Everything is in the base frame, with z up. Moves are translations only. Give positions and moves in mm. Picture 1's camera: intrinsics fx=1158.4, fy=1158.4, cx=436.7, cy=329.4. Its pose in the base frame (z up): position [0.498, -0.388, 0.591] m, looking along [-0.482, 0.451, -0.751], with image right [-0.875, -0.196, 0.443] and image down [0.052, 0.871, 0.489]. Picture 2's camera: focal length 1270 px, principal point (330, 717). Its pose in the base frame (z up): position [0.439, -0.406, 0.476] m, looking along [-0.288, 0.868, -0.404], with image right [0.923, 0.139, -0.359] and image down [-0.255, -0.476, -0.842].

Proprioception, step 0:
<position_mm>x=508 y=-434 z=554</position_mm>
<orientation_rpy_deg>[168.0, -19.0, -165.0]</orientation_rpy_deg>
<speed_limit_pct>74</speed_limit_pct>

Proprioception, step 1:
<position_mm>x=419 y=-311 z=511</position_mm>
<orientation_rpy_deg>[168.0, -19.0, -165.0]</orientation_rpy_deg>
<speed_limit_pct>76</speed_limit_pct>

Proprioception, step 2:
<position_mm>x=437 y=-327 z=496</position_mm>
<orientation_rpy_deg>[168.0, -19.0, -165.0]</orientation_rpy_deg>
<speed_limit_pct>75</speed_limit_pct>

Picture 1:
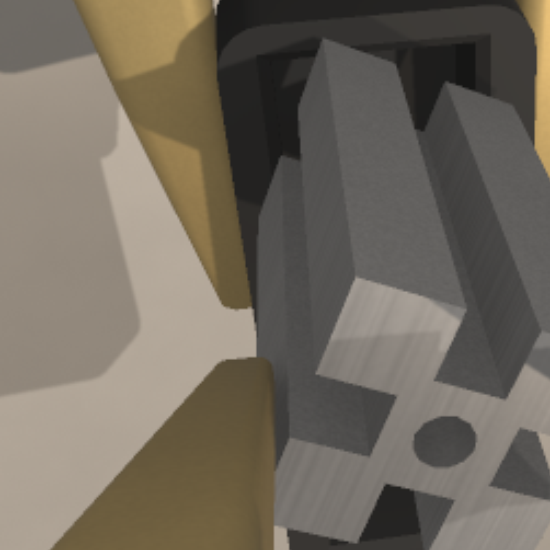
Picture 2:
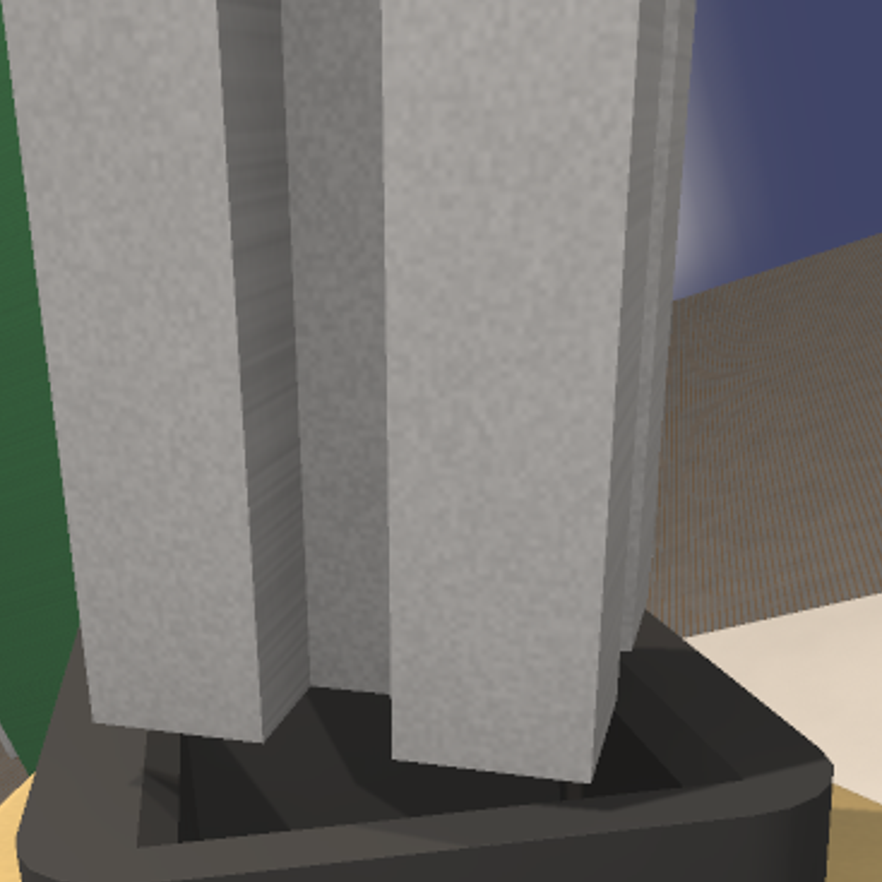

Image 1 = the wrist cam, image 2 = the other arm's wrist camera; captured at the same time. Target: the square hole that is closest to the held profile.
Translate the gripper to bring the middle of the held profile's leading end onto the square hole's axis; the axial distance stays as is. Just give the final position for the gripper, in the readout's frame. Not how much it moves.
x=437 y=-327 z=496
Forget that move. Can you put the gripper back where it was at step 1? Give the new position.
x=419 y=-311 z=511
